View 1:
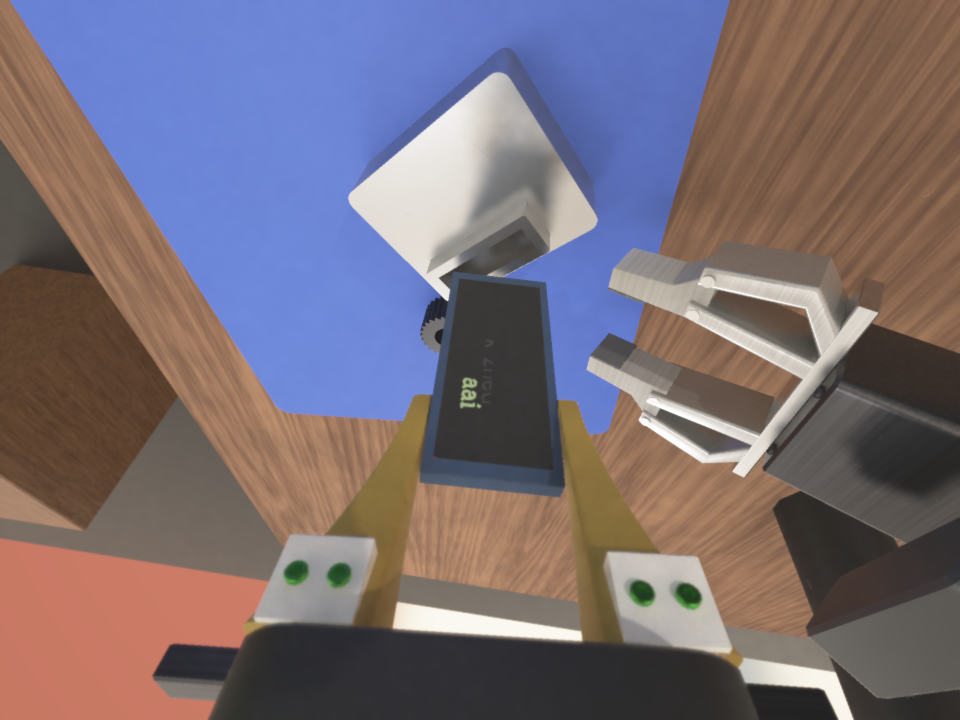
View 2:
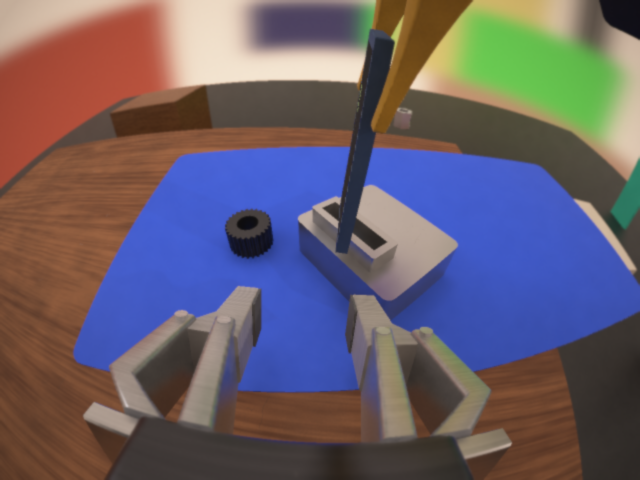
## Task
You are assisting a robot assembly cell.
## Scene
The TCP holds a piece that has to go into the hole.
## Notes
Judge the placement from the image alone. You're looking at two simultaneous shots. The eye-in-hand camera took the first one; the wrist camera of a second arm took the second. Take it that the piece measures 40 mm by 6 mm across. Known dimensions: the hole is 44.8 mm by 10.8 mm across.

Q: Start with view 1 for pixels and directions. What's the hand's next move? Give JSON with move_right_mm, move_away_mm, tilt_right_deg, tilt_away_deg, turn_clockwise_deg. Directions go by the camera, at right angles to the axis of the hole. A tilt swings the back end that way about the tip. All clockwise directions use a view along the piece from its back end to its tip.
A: {"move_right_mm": -7.1, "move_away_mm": -5.4, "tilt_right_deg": -3, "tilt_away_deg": 5, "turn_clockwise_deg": -43}
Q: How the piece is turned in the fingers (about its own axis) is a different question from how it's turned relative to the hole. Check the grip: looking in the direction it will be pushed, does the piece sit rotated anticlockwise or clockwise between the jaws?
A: It sits rotated clockwise between the jaws.
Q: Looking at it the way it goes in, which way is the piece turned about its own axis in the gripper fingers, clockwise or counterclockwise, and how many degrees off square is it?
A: 6° clockwise
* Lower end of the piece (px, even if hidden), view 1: (498, 282)
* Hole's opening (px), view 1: (484, 263)
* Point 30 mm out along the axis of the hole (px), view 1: (476, 310)
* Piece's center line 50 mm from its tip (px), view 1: (495, 363)
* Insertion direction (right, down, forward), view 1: [0.12, -0.74, 0.66]
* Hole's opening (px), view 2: (353, 223)
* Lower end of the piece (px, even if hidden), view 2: (343, 225)
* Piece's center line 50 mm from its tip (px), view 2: (360, 143)
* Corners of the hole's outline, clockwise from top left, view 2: (321, 207), (335, 201), (387, 242), (373, 250)
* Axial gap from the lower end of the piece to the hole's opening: 4.2 mm
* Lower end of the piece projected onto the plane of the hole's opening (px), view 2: (342, 231)
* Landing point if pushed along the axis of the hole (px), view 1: (499, 276)
